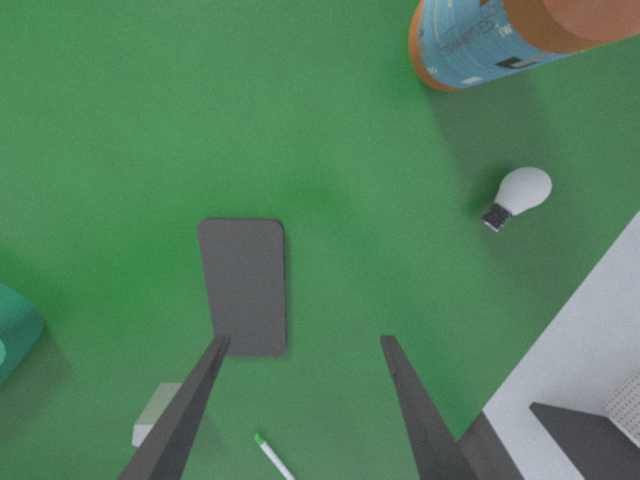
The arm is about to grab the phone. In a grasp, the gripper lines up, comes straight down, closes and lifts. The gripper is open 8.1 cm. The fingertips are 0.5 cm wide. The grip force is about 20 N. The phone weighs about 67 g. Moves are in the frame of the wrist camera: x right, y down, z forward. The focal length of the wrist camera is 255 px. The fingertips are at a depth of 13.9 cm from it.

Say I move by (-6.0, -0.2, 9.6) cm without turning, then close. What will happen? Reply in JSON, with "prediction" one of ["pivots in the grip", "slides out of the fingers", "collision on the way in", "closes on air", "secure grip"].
{"prediction": "secure grip"}

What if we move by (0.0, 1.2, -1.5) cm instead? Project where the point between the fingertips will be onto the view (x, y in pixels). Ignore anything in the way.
(304, 372)

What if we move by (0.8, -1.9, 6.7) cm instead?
(321, 282)

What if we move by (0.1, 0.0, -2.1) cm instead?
(304, 354)

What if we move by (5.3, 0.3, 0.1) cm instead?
(402, 342)

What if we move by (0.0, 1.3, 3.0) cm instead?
(308, 339)

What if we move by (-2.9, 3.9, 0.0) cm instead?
(253, 409)

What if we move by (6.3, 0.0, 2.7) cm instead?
(404, 321)

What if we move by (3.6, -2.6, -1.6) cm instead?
(379, 296)
